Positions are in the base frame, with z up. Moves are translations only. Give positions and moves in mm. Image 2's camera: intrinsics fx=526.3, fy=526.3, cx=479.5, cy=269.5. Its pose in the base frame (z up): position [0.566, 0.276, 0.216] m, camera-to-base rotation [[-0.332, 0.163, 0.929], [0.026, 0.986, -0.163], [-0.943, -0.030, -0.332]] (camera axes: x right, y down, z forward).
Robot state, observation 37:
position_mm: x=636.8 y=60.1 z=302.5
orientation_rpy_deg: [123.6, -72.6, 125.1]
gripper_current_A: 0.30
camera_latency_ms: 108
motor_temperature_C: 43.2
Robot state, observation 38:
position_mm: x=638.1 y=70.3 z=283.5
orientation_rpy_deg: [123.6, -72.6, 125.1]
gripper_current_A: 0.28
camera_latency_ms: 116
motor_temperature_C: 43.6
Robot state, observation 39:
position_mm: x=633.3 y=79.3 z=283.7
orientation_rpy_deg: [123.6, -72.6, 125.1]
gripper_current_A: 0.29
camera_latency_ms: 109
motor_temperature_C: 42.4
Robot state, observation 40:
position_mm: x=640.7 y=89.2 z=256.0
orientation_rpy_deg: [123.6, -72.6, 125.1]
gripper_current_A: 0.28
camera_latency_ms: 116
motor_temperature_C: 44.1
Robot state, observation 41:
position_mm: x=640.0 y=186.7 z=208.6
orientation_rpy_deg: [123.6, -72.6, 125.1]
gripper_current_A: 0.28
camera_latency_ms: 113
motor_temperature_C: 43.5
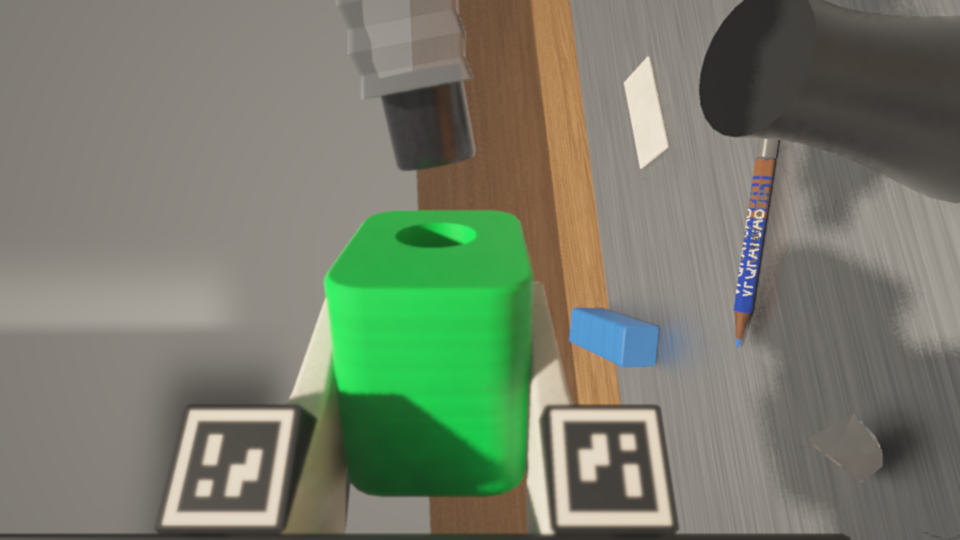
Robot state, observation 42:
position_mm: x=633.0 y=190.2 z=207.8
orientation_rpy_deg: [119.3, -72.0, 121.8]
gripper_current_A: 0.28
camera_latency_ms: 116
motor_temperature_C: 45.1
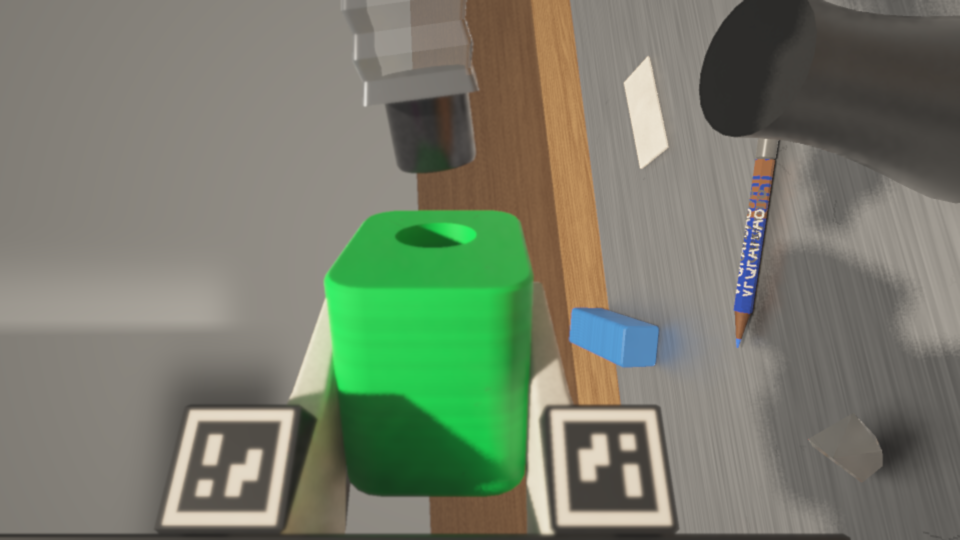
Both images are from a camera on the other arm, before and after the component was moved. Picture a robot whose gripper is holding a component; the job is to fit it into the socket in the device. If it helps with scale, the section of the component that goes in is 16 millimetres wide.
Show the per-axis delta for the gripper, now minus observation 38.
x=-5.1 y=119.9 z=-75.7
